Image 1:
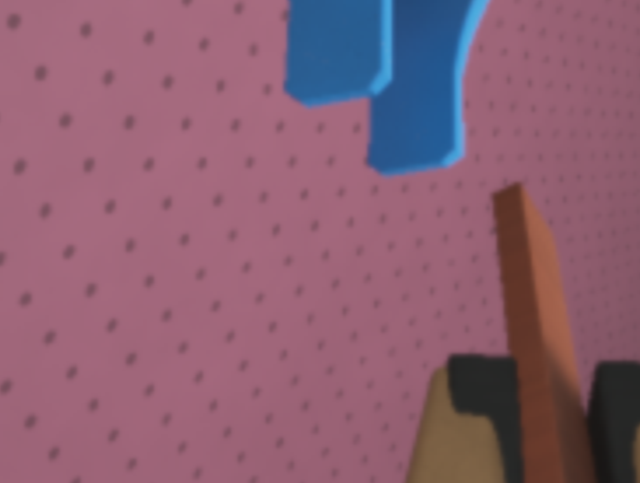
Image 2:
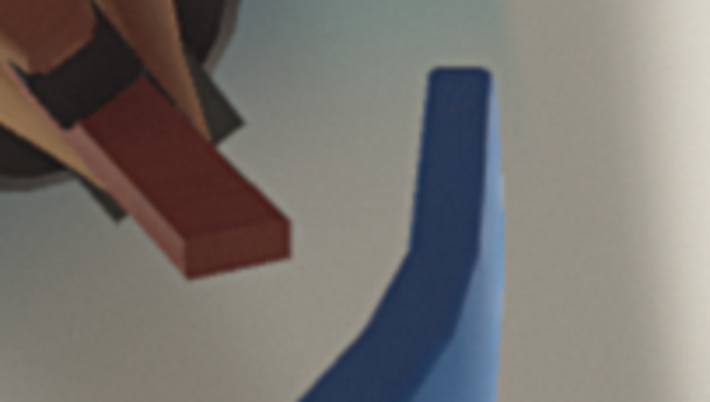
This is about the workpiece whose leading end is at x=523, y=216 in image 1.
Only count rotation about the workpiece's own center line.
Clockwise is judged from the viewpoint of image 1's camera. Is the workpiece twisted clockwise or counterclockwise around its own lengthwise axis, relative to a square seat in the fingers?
counterclockwise
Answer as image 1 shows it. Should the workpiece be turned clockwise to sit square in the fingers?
yes
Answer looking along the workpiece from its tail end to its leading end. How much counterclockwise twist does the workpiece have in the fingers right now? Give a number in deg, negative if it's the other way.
32
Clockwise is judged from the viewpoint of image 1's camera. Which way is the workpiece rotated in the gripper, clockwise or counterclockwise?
counterclockwise
